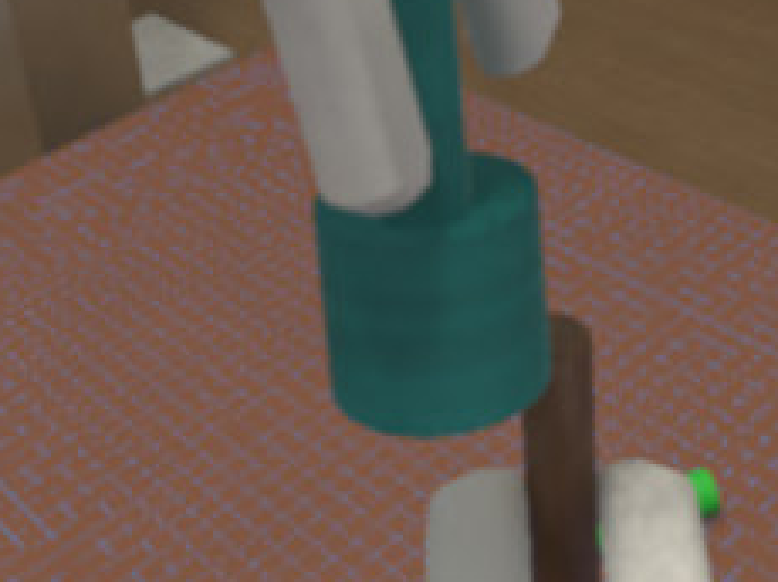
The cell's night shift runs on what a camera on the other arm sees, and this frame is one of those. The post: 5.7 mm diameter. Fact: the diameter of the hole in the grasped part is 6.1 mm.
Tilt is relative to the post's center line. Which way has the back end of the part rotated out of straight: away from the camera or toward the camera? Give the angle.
Away from the camera, 9°
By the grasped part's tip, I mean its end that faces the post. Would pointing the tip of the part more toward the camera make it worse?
Yes
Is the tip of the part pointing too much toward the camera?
Yes
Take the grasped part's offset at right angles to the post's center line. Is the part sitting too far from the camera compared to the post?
No
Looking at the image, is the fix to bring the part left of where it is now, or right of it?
The fix is to bring it right.
